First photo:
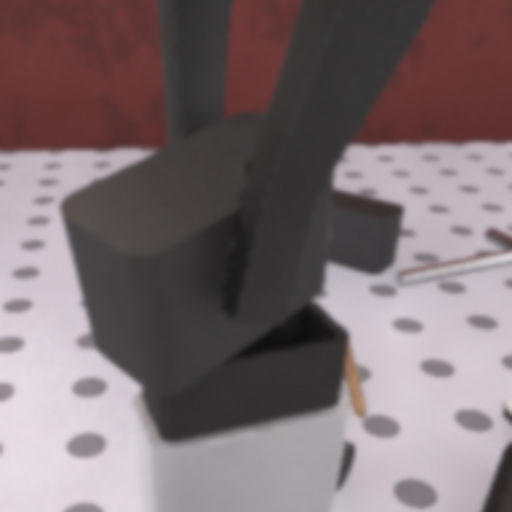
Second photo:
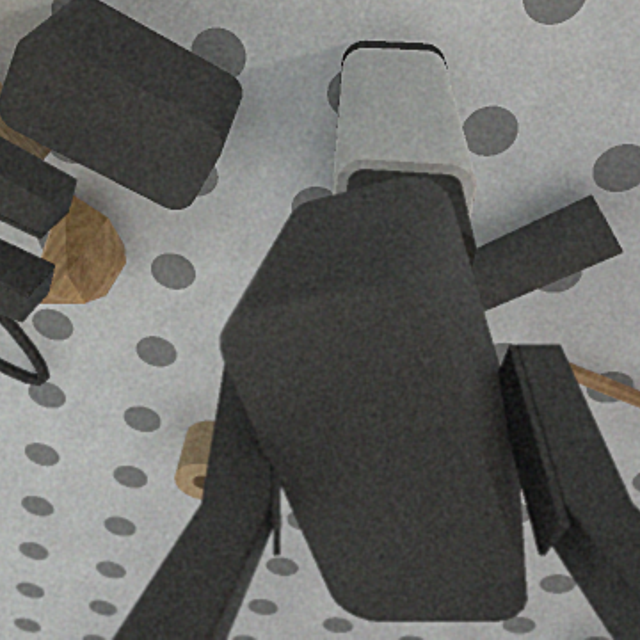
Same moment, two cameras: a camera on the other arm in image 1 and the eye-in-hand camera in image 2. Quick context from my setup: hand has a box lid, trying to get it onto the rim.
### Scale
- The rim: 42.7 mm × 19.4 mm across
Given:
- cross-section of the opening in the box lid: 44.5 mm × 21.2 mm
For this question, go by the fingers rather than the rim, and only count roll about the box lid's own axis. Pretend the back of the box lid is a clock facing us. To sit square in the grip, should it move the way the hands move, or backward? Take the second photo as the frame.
It should move the way the hands move, 21°.
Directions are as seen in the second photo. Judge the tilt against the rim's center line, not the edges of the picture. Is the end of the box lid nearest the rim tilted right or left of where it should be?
right
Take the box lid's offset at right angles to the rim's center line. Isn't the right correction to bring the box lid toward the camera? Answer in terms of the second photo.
No
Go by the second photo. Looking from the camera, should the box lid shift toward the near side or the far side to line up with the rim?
Far side
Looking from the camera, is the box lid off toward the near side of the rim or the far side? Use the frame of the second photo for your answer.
Near side
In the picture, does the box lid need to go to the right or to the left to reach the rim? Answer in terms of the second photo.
It needs to go to the left.
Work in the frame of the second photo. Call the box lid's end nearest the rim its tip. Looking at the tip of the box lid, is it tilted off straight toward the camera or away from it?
Away
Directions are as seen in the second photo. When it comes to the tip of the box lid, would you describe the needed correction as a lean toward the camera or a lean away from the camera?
Toward
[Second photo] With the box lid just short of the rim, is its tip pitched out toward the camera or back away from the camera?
Back away from the camera
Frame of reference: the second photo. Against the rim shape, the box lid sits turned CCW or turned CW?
CCW
